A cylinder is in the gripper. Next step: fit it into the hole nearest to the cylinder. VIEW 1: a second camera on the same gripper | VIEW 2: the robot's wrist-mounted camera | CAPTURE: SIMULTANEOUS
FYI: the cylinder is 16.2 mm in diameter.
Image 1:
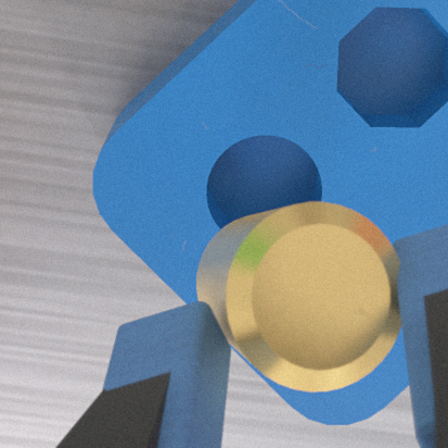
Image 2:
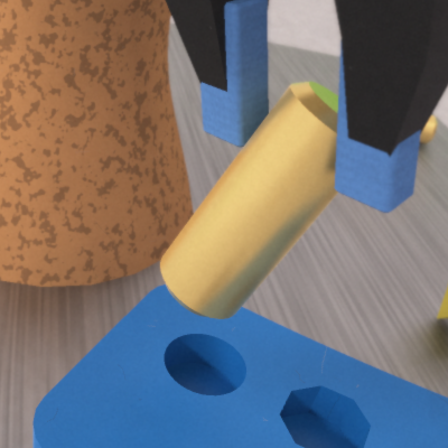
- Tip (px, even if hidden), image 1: x=259, y=280
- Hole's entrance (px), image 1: x=264, y=191
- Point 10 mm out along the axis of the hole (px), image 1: x=267, y=213
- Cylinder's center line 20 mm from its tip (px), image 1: x=283, y=286
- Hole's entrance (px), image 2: x=205, y=363
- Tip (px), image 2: x=194, y=290
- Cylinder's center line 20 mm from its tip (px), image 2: x=259, y=209
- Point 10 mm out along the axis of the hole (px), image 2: x=216, y=328
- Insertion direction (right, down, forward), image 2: [-0.30, 0.87, 0.40]
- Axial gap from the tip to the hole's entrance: 19 mm
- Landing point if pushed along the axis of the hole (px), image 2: x=175, y=361
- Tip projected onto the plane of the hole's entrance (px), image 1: x=254, y=231

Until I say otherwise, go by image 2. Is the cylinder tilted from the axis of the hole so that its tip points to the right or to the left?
Left

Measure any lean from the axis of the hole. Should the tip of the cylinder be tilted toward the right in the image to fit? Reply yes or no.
yes

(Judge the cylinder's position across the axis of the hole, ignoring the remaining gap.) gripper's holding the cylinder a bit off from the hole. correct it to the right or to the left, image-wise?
to the right

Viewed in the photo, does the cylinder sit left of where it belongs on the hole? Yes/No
Yes

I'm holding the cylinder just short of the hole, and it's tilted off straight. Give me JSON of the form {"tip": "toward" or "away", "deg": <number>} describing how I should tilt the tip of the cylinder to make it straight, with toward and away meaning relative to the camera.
{"tip": "away", "deg": 5.5}

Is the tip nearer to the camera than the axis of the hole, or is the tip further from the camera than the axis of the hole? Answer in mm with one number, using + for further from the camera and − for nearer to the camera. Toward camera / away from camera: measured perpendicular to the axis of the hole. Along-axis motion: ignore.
-2
